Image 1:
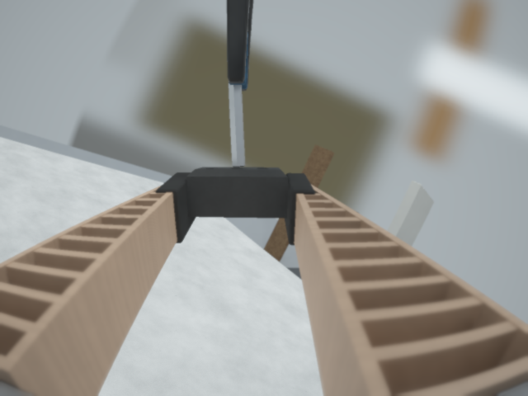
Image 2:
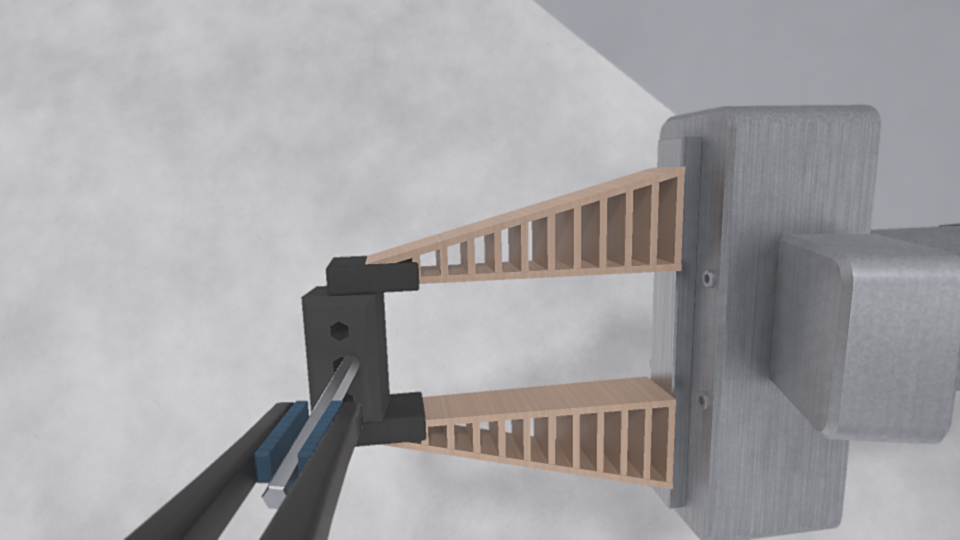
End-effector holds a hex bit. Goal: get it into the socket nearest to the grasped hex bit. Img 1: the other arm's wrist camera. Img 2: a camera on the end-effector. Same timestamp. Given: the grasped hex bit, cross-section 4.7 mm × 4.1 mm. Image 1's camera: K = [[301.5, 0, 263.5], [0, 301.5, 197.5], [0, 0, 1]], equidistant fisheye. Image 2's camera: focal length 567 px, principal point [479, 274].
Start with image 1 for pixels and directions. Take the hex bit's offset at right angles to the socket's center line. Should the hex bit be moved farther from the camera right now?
Yes
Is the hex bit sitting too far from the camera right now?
No
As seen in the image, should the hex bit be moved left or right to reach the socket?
Left
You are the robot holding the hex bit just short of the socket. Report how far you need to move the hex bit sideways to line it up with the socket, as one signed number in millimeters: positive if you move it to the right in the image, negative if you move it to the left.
-1 mm
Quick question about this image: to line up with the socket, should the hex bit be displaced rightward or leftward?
It should be displaced leftward.
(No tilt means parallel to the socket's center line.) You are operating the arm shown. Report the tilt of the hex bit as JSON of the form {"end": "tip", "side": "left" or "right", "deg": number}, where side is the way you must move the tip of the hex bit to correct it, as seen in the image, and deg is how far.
{"end": "tip", "side": "left", "deg": 3}
